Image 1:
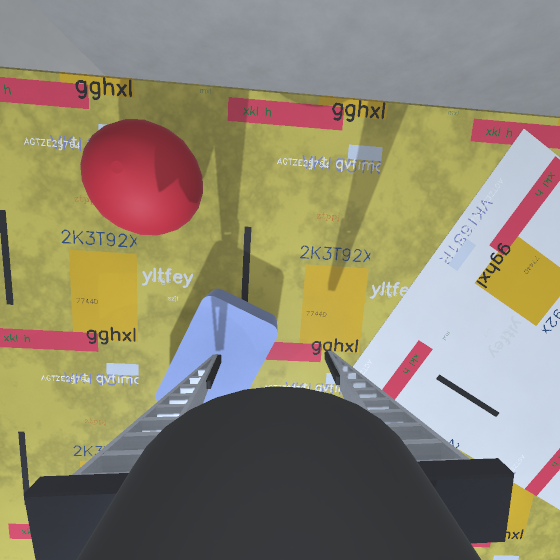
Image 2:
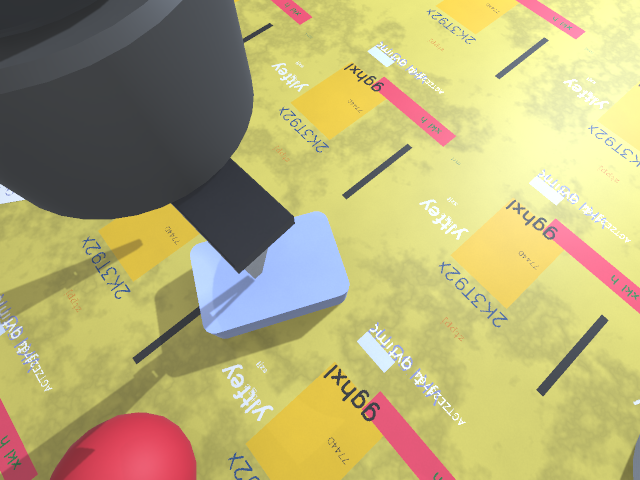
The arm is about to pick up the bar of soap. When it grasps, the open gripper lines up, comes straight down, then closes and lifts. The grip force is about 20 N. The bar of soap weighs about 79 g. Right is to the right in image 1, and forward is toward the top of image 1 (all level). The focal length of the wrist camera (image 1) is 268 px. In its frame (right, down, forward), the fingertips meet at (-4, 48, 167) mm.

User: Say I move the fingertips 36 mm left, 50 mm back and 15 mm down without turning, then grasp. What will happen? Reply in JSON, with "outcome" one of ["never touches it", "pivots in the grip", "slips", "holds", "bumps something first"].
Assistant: {"outcome": "slips"}

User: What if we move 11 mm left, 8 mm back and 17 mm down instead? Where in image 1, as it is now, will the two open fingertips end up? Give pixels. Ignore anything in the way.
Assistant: (209, 358) and (302, 355)
